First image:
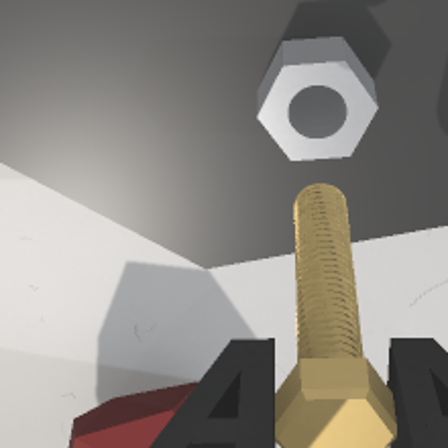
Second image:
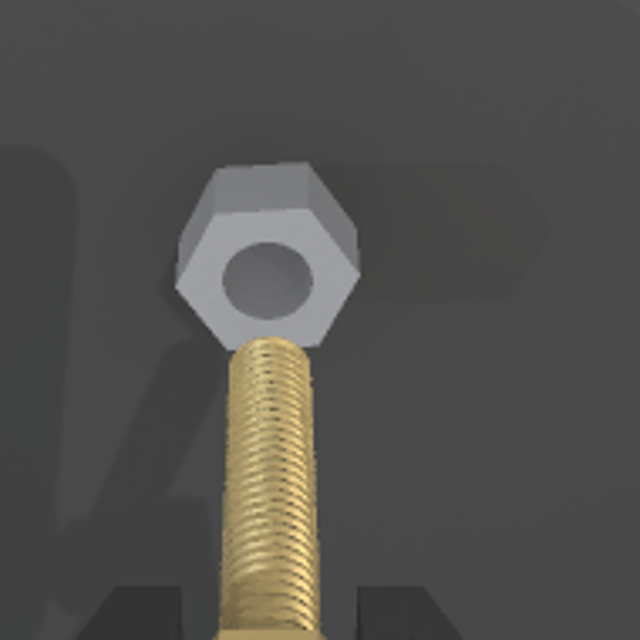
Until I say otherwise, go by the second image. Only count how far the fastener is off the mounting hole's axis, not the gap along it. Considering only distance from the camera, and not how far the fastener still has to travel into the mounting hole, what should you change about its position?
Move it farther from the camera
